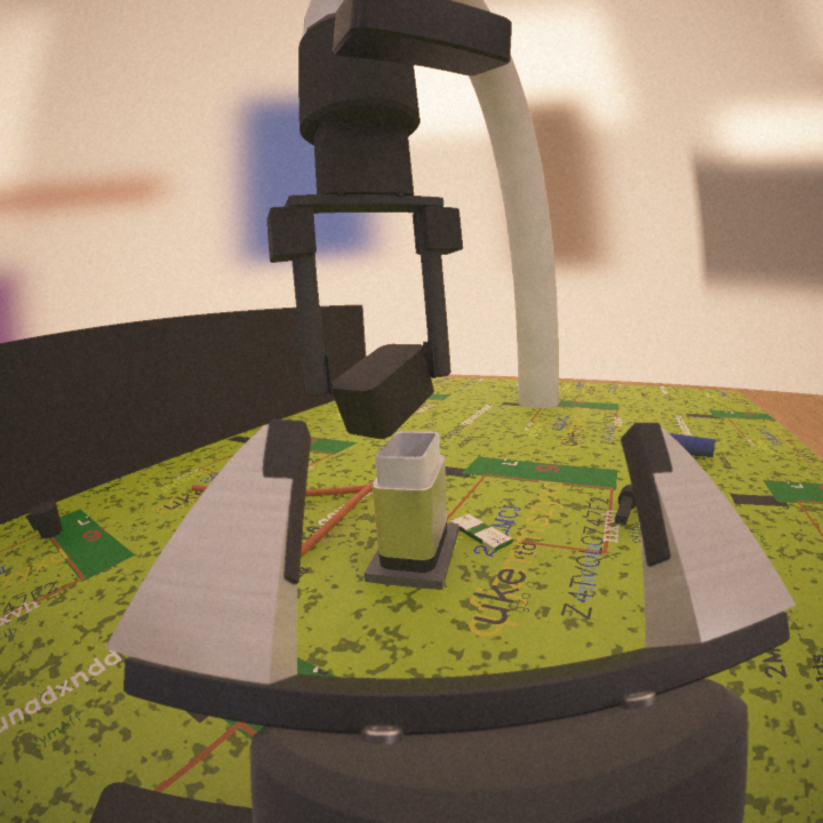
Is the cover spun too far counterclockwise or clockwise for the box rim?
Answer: Clockwise
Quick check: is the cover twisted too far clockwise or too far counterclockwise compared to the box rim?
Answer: clockwise
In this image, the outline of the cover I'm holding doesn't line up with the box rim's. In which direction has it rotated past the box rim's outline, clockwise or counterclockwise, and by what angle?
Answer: Clockwise, 22°.
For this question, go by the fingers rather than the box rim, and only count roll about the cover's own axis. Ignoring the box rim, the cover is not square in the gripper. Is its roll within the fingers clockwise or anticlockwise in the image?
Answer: Anticlockwise
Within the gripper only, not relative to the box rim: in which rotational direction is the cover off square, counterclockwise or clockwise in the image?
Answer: Counterclockwise
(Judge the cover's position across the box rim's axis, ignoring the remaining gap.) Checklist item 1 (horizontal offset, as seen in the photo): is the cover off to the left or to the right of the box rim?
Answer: Left
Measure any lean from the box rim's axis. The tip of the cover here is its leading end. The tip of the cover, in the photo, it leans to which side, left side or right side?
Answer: right
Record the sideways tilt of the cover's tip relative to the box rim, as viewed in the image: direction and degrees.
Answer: Right, 12°
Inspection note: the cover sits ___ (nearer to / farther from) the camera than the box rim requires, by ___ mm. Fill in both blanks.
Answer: Farther from, 8.1 mm
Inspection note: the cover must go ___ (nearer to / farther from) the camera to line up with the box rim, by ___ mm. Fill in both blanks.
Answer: Nearer to, 8.1 mm
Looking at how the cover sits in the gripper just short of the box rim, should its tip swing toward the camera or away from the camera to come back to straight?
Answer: Its tip should swing 16° toward the camera.
